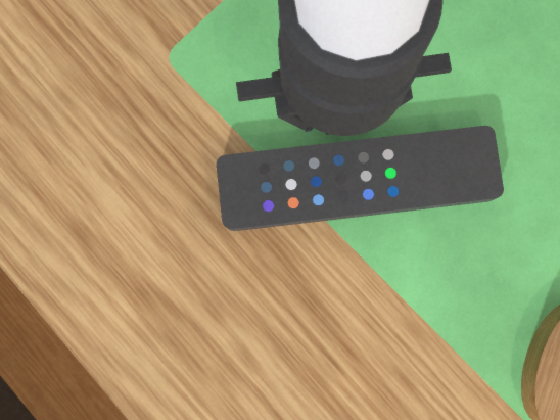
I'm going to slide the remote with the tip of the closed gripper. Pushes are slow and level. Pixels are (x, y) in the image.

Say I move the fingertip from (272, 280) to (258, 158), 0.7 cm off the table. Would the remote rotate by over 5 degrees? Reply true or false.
true
